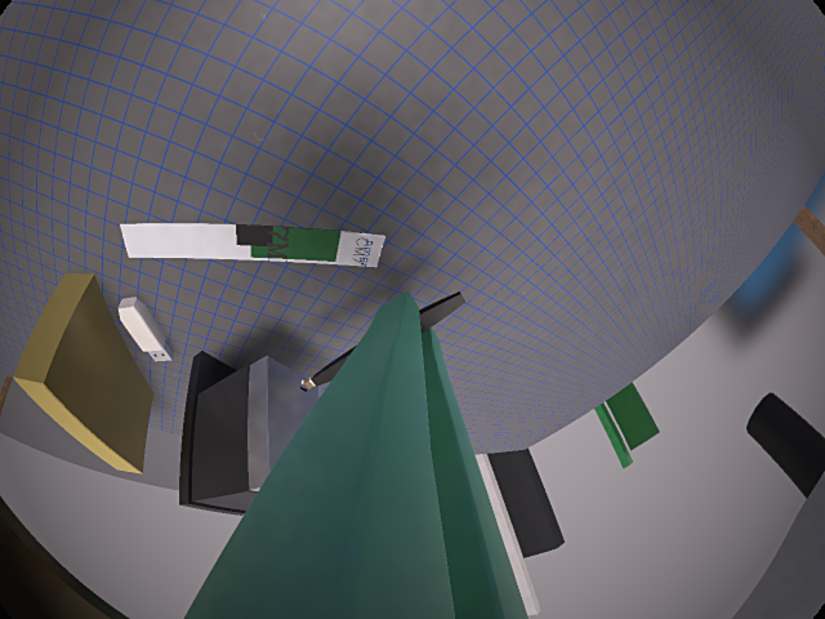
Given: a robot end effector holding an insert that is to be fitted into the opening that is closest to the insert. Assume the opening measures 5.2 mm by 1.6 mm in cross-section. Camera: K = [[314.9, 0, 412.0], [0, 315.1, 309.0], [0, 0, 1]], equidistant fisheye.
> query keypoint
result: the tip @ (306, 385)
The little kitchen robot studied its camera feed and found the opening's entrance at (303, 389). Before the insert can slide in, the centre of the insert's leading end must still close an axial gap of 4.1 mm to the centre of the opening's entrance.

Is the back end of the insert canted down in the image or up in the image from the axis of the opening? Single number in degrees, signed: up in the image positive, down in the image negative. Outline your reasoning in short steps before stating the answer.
Tip at (306, 385)
50 mm back along its center line: (407, 328)
If it were straight, that would be at (410, 335)
The difference has a component of 7.6 px up in the image
At about 2.7 px/mm, that's 7.6 / 2.7 = 2.8 mm
Its back end leans asin(2.8 / 50) = 3° that way, so its tip points down in the image
Answer: 3
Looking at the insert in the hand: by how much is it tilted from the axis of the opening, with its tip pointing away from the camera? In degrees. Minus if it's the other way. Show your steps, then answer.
If it were straight, the insert would be seen about 56° from end-on
It's seen about 58° from end-on
Its back end leans 58 - 56 = 2° away from the camera, so its tip points toward the camera
Answer: -2
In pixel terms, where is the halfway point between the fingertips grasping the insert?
(409, 324)
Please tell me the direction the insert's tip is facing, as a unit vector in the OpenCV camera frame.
[-0.85, 0.50, 0.15]
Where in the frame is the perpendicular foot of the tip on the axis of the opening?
(310, 385)
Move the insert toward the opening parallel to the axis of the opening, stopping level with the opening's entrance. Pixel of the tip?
(299, 388)
